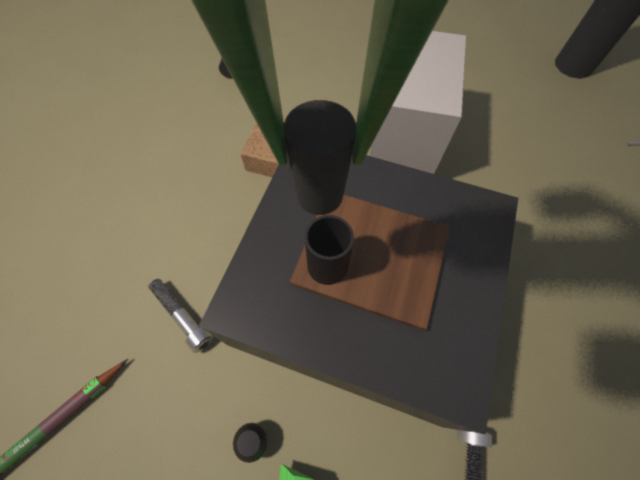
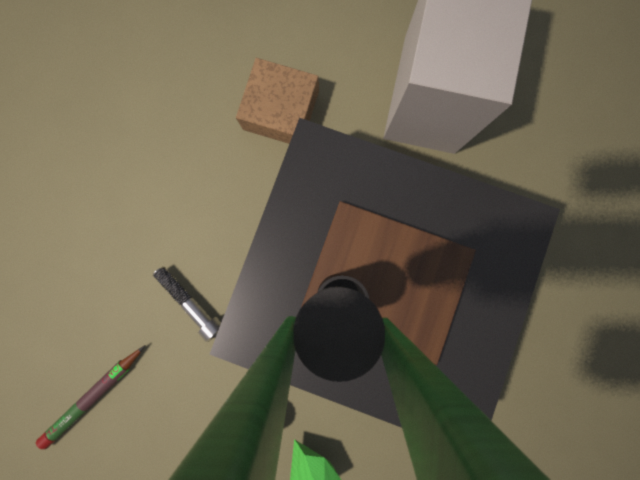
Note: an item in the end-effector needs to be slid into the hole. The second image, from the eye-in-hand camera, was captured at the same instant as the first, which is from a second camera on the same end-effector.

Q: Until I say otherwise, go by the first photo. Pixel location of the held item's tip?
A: [319, 195]

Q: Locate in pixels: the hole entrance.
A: [329, 236]

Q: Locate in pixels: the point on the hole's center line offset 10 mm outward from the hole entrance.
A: [329, 228]

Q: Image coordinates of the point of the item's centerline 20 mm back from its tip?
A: [319, 166]

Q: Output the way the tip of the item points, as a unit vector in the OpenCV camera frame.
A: [0.00, 0.44, 0.90]

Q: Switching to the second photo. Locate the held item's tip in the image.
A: [334, 314]

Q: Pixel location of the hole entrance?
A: [342, 302]

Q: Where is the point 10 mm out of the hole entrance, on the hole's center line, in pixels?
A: [343, 305]

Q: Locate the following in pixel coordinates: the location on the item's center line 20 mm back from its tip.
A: [336, 322]

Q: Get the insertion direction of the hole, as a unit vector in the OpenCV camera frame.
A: [0.01, 0.07, 1.00]

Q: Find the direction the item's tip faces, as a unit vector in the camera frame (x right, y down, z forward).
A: [0.01, 0.09, 1.00]

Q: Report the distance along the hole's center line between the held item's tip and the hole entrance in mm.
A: 42 mm

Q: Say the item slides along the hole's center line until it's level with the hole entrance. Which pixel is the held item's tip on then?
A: [332, 303]

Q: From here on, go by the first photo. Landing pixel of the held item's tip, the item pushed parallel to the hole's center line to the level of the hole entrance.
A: [320, 236]

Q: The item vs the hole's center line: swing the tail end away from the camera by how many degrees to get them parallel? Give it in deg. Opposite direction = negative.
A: -1.0
